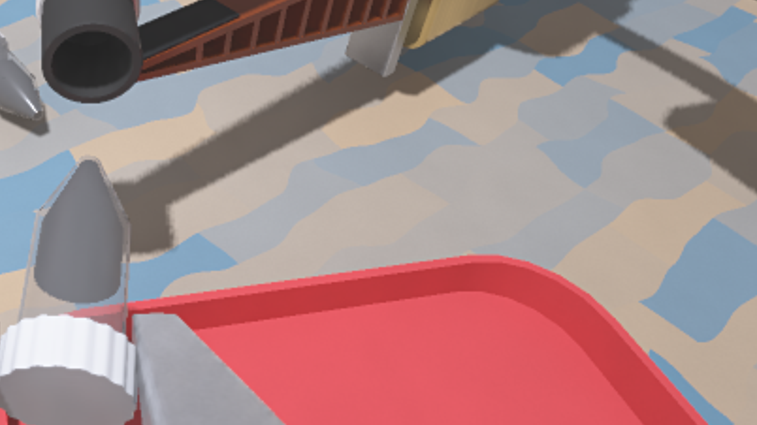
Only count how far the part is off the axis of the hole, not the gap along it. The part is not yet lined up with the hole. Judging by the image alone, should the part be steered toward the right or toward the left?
Toward the right
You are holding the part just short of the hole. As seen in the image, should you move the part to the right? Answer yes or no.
Yes
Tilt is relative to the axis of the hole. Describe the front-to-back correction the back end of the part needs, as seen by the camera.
Leaning toward the camera
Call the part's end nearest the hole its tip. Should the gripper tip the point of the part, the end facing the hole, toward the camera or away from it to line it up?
Away from it
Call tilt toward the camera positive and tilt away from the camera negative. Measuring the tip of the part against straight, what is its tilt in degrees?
+3.4°
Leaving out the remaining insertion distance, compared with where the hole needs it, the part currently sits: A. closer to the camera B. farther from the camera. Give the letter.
B
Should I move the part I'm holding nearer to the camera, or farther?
I should move it nearer.
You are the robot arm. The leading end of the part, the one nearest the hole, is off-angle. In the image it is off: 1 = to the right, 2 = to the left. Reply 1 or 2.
1
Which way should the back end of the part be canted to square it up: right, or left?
It should be canted right.
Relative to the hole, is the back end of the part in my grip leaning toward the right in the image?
No
